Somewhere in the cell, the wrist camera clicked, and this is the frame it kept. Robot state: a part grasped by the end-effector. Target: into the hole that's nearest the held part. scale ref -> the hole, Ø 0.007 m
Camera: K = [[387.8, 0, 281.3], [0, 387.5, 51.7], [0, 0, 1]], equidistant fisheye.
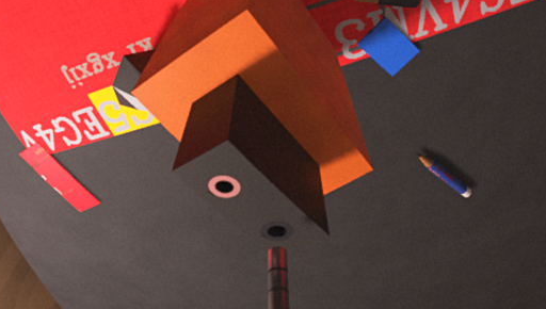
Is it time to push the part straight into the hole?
Yes. It's lined up and straight, so push it straight in.

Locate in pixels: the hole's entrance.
(277, 231)

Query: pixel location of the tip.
(277, 249)

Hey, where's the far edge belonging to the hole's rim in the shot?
(277, 237)

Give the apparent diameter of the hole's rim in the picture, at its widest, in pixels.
20 px

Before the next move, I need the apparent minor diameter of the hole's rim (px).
12 px

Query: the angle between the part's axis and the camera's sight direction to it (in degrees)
56°

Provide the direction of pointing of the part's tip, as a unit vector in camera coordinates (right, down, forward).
[-0.02, -0.45, 0.89]

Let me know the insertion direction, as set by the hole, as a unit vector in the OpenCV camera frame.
[-0.02, -0.44, 0.90]

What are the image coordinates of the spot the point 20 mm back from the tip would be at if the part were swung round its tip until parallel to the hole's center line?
(278, 300)

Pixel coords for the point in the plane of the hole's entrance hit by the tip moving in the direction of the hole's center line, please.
(277, 231)
